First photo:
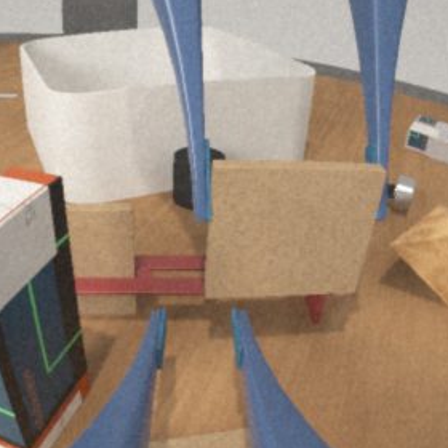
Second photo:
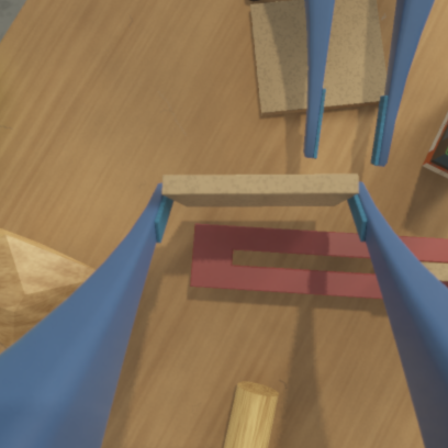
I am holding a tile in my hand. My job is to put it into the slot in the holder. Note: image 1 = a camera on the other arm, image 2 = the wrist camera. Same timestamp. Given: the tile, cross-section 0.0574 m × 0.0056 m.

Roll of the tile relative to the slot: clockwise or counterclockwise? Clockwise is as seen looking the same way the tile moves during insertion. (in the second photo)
counterclockwise

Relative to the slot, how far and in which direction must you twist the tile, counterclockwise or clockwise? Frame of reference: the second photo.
Twist it 4° clockwise.

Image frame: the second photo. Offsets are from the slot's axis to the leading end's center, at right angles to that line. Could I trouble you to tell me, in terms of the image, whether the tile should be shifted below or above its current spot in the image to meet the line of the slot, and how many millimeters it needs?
Below, 24.2 mm

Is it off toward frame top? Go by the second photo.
Yes

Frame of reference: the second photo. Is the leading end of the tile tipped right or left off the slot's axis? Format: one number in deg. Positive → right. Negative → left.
0

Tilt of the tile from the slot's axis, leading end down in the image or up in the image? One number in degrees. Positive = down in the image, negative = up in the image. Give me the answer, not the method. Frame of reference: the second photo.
0
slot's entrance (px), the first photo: (223,272)
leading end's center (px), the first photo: (281,291)
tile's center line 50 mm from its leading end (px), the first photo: (302,168)
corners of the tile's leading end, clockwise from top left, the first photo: (204,289), (349,284), (354,293), (206,299)
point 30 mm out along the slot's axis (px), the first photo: (228,209)
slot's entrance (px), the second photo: (304,262)
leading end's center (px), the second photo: (260,199)
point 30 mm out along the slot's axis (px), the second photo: (312,264)
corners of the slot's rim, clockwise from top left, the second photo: (233,249), (377,259), (377,274), (232,265)
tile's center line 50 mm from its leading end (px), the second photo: (259,184)
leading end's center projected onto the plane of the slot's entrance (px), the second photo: (260,201)
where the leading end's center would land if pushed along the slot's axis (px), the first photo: (278,309)

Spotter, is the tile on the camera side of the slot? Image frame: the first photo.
Yes

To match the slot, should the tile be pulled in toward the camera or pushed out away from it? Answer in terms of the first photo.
Pushed out
